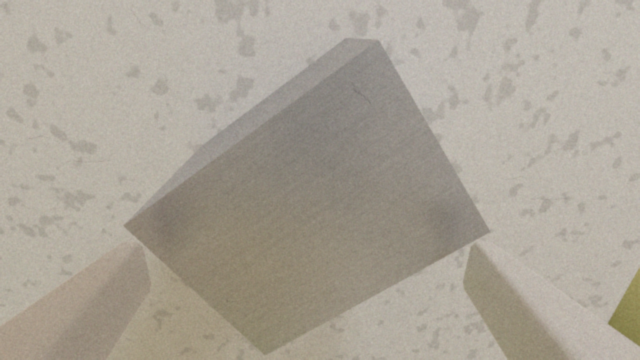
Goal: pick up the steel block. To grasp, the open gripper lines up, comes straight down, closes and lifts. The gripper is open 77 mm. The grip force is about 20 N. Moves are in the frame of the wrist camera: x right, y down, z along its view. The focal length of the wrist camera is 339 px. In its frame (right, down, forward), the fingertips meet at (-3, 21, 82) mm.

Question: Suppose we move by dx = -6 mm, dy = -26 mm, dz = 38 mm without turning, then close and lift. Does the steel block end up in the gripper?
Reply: No.

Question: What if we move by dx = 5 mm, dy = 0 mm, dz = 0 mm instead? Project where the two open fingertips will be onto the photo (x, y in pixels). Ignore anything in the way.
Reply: (167, 265) and (486, 264)

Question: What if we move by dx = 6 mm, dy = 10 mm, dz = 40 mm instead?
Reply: (220, 265) and (435, 264)

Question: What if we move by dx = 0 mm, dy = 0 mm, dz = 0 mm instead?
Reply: (146, 265) and (466, 264)

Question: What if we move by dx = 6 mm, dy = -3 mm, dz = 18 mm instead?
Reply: (198, 240) and (460, 239)

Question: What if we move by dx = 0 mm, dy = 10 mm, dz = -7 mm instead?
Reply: (132, 318) and (479, 315)

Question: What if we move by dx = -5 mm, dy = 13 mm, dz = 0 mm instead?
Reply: (128, 321) and (448, 318)
